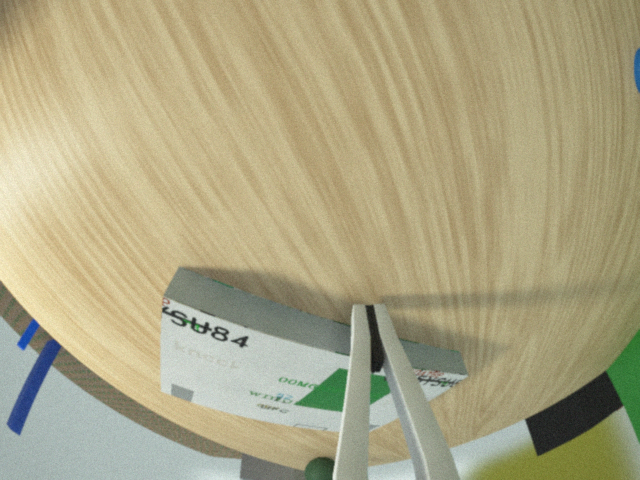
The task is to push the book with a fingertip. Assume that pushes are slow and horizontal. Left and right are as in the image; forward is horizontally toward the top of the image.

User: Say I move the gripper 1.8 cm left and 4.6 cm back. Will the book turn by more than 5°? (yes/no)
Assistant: no

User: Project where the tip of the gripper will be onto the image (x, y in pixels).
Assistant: (330, 357)
